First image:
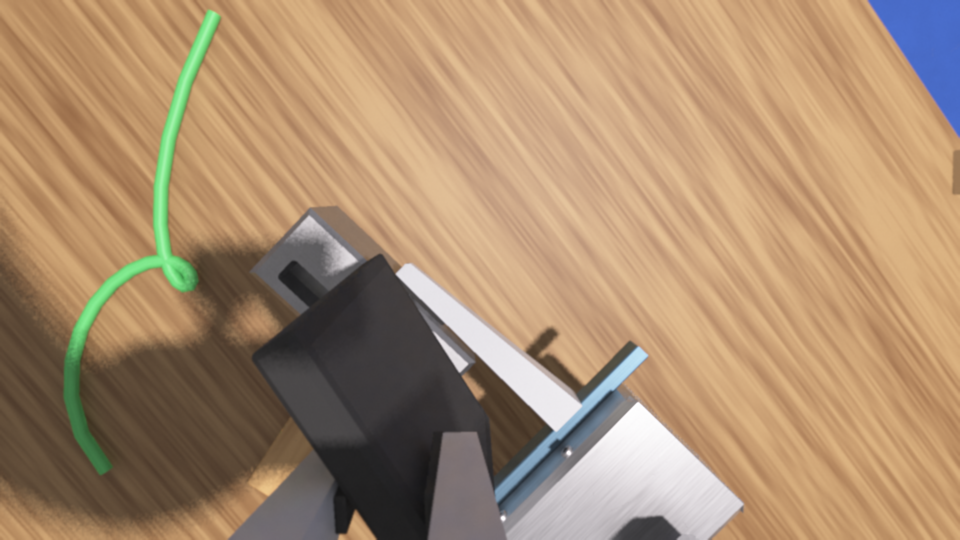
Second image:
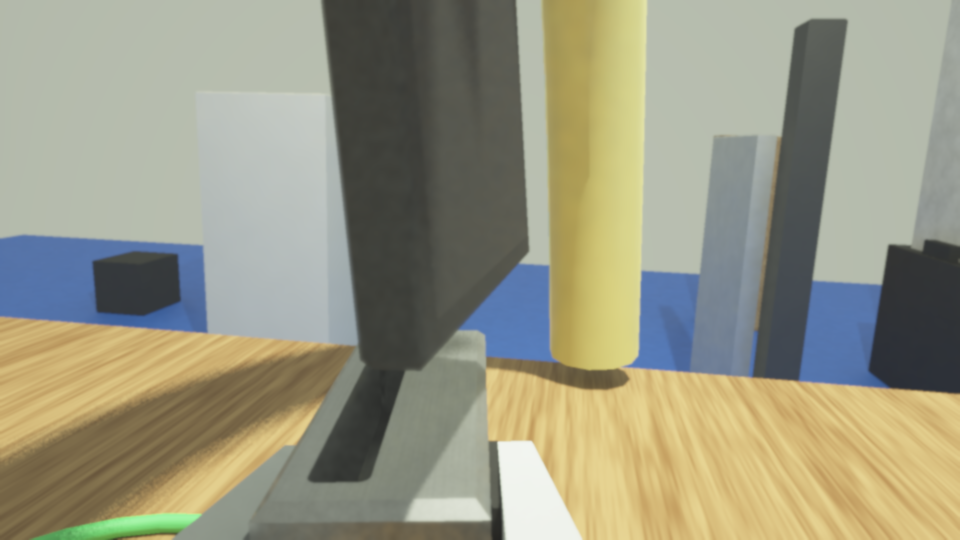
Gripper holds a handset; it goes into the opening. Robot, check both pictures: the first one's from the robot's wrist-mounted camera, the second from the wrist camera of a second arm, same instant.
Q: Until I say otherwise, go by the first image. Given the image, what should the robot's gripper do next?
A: Swing the handset's tail end 2 deg up in the image, pivoting on its tip. Turn it 14 deg counterclockwise, as seen from its tail end. Shift the handset 27.4 mm left and 0.8 mm down in the image. Then push it straight in.
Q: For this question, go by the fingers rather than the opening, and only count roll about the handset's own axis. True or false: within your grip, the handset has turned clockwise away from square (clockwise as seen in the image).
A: False
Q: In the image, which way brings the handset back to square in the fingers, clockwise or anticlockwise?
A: clockwise
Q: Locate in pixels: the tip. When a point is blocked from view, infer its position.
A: [426, 343]
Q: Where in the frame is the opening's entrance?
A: [354, 331]
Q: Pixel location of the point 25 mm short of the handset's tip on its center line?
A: [420, 366]
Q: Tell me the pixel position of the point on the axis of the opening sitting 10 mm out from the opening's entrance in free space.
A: [349, 337]
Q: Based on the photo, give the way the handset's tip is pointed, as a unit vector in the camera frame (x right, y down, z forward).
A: [0.00, -0.14, 0.99]
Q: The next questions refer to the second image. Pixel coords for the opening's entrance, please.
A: [375, 391]
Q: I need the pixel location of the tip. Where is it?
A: [470, 297]
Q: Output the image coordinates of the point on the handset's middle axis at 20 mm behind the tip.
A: [461, 171]
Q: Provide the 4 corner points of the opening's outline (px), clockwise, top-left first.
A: [378, 339], [415, 338], [369, 482], [304, 483]
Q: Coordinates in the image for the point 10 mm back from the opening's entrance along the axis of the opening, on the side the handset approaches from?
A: [372, 342]
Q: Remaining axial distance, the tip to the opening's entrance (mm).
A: 23.3 mm
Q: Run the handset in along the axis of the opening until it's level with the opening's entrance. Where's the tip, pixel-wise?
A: [473, 434]
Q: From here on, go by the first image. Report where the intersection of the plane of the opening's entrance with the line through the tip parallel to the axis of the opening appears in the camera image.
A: [429, 329]
